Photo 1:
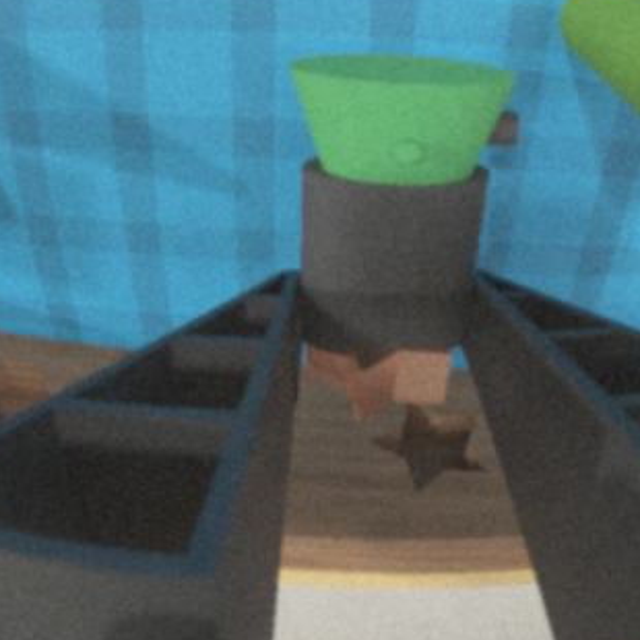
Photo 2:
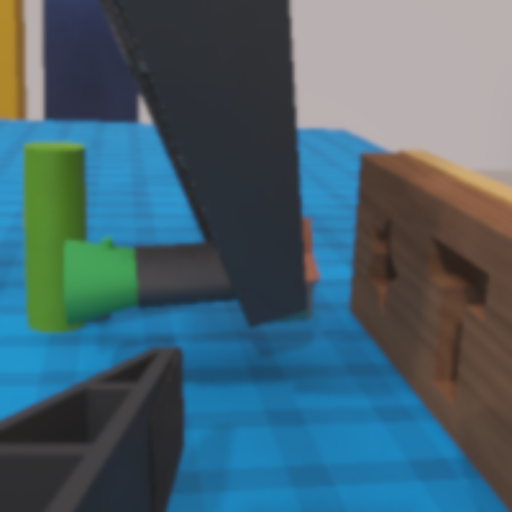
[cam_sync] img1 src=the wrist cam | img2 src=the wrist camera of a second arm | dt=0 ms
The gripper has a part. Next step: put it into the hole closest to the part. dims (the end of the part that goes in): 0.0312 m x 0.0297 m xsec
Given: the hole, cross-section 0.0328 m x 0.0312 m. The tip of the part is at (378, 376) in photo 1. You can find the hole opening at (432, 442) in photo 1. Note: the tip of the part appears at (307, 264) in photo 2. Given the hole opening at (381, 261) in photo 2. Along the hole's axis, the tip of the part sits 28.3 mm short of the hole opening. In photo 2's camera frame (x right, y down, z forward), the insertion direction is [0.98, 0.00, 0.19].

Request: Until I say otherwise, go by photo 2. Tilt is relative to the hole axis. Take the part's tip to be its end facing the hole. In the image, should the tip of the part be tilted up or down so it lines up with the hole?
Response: down
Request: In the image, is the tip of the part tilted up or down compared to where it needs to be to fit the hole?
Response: up
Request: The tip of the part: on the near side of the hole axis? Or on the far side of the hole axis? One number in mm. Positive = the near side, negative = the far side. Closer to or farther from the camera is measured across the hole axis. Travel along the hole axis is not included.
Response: 17.3
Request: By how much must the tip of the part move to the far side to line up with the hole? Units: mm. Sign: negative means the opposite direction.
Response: 17.3
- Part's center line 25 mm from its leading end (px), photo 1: (387, 284)
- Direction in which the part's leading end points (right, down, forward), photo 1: [-0.03, 0.91, 0.41]
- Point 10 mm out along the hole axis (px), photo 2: (351, 261)
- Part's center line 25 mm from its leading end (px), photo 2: (224, 270)
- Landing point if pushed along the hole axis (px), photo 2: (398, 264)
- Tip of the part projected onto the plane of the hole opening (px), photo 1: (368, 452)
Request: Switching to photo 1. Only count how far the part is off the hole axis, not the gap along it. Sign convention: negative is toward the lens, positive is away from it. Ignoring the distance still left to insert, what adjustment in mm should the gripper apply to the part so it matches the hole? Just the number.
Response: 7.0
